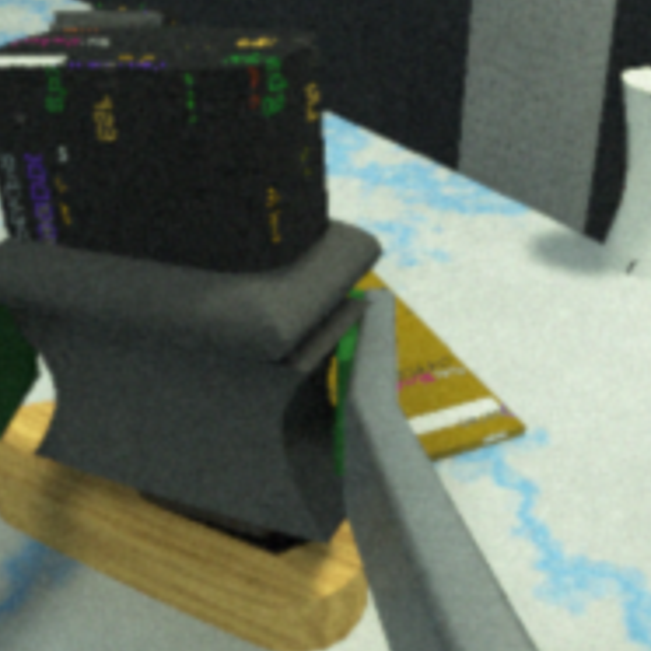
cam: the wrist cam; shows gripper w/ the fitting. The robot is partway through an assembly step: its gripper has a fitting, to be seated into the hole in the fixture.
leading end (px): [208, 509]
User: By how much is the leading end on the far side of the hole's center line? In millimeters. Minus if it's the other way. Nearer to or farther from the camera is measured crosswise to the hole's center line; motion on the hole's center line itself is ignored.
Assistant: -3.9
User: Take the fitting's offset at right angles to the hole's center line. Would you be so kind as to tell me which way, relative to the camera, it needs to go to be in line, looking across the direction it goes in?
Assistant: Away from the camera
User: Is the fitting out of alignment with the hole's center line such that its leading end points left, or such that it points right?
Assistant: right
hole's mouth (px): [223, 511]
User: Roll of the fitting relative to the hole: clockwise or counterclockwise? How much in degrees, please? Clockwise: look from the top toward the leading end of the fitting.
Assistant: 2° counterclockwise
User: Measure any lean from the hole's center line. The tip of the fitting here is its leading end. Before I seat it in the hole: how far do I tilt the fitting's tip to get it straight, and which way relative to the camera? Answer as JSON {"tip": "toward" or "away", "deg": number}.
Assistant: {"tip": "away", "deg": 3}
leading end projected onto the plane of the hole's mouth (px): [210, 527]
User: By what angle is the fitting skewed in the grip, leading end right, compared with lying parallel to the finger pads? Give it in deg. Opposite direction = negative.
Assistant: 5
